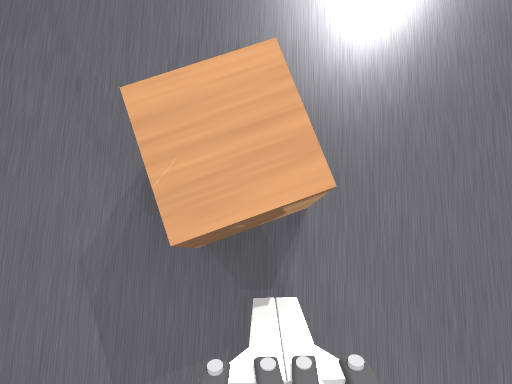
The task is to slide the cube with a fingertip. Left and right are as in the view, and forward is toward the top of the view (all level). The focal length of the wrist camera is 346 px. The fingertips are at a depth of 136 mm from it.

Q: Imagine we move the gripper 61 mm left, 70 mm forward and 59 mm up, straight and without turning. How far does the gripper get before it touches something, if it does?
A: About 34 mm
